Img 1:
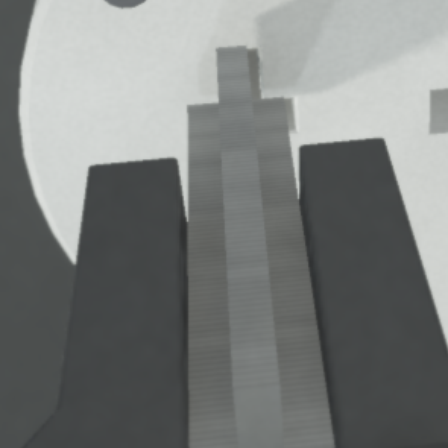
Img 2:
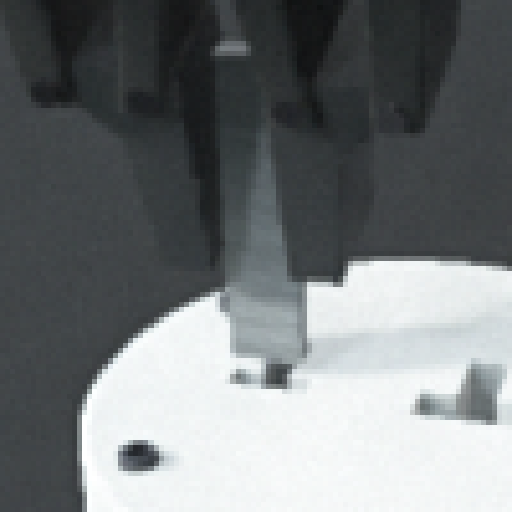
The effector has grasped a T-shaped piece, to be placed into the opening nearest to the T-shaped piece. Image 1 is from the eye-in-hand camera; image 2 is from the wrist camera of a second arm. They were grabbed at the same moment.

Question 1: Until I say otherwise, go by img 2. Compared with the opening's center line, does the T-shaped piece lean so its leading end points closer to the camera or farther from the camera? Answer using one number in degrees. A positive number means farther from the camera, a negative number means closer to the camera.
0
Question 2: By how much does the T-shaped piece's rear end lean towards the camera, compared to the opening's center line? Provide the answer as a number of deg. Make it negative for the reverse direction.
0
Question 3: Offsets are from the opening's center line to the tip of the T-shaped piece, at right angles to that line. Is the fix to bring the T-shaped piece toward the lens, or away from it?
Toward the lens, 3 mm.
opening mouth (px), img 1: (243, 94)
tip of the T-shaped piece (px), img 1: (234, 88)
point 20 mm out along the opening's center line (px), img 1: (253, 193)
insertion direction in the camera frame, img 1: [-0.12, -0.48, 0.87]
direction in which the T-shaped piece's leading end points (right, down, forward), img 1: [-0.11, -0.48, 0.87]
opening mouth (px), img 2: (278, 367)
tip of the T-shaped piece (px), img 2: (276, 342)
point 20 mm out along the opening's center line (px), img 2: (274, 259)
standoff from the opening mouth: 0.3 cm
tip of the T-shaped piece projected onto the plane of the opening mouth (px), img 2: (277, 357)
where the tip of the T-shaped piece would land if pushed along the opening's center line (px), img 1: (233, 75)
